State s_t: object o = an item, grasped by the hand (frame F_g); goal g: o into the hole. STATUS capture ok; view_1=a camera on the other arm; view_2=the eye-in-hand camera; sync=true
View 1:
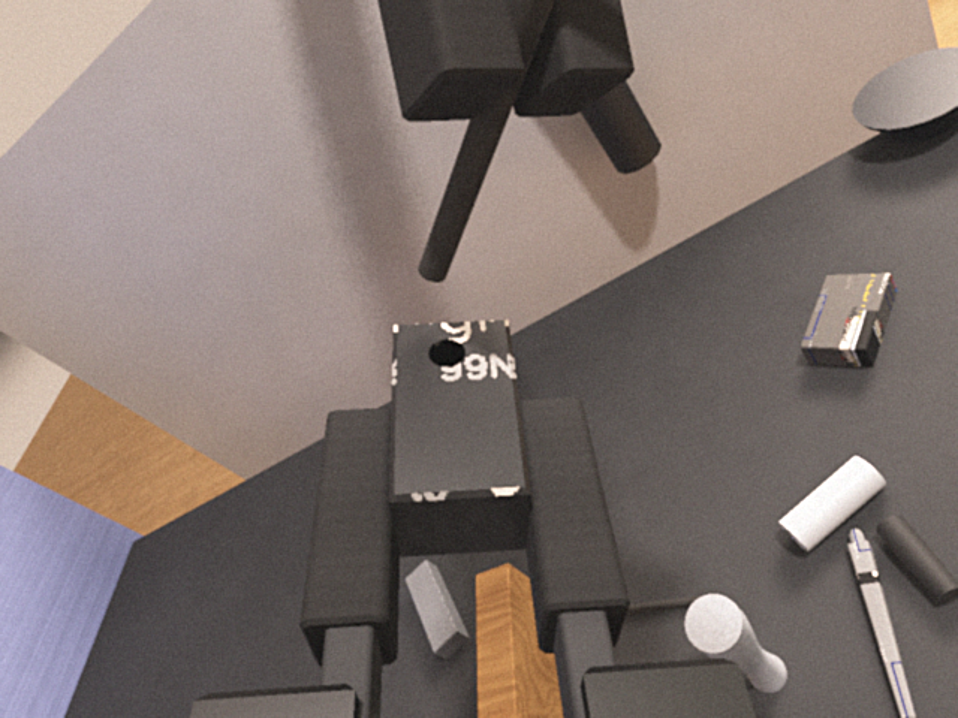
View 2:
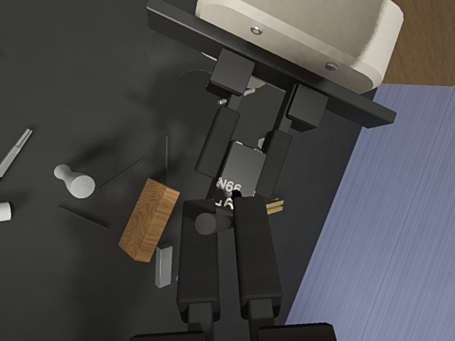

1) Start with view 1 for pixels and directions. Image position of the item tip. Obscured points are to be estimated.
(432, 272)
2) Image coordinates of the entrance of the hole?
(447, 352)
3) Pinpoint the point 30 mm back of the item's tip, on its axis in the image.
(507, 68)
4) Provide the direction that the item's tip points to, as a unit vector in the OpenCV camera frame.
[-0.32, 0.67, 0.66]
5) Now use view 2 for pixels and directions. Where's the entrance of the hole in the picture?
(235, 195)
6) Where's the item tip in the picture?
(234, 222)
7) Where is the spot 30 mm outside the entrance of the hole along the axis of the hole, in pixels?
(260, 193)
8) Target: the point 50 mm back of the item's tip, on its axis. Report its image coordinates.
(216, 223)
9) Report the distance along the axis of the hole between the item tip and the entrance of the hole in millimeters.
5.2 mm
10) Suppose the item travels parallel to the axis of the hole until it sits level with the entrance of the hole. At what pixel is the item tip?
(231, 221)
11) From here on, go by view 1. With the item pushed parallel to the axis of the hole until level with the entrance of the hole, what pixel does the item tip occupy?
(434, 299)
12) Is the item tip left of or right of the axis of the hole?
left
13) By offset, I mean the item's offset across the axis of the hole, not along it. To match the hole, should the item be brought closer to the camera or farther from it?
Closer
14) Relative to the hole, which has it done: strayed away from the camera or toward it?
away
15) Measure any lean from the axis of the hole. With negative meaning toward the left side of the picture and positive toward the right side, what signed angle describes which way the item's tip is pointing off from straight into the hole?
-19.7°
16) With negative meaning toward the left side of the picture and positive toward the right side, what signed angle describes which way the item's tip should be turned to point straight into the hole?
+19.7°
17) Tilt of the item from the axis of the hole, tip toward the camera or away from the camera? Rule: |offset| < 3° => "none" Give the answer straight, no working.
toward
